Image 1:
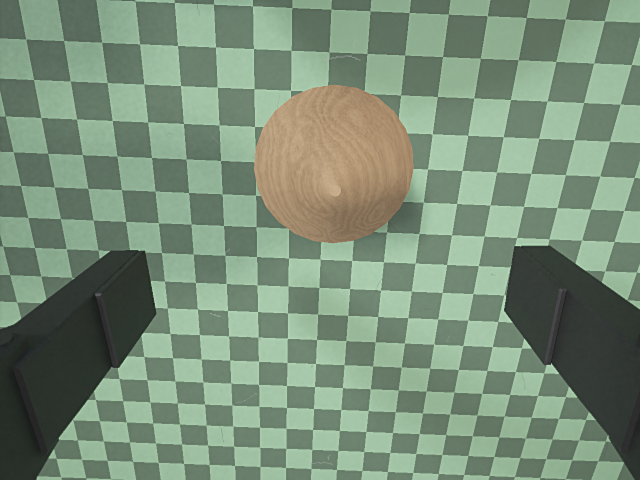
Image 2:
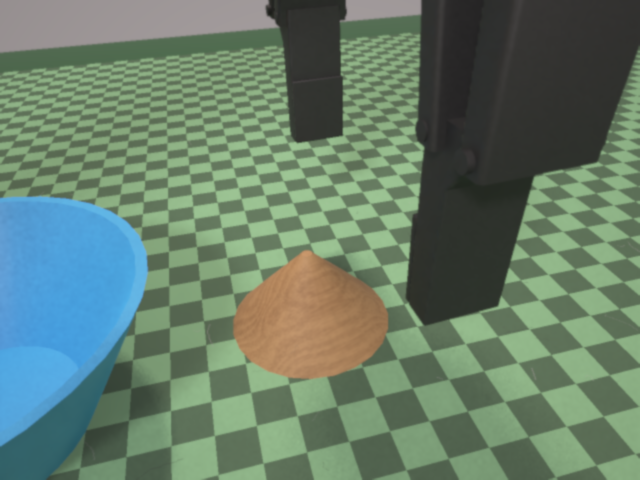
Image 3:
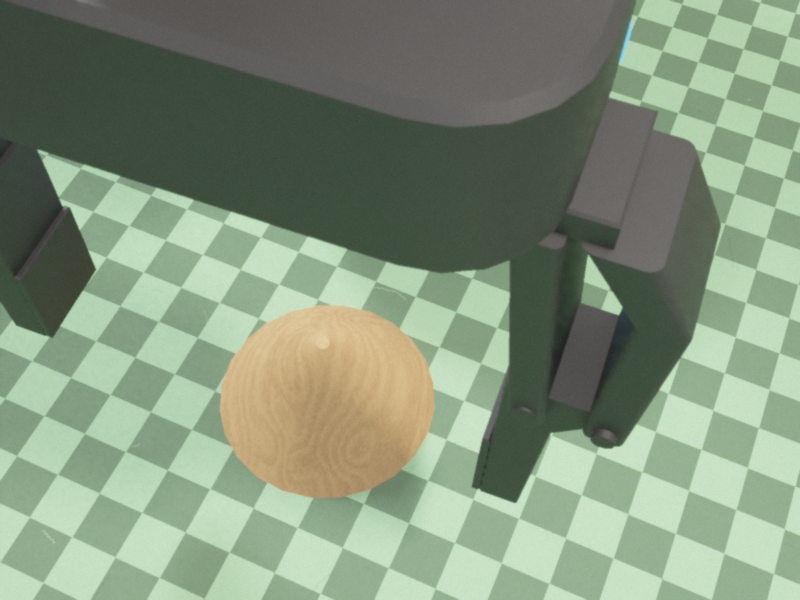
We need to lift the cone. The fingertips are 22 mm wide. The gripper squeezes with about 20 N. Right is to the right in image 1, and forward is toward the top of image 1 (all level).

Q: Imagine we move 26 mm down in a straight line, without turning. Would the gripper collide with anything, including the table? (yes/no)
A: no
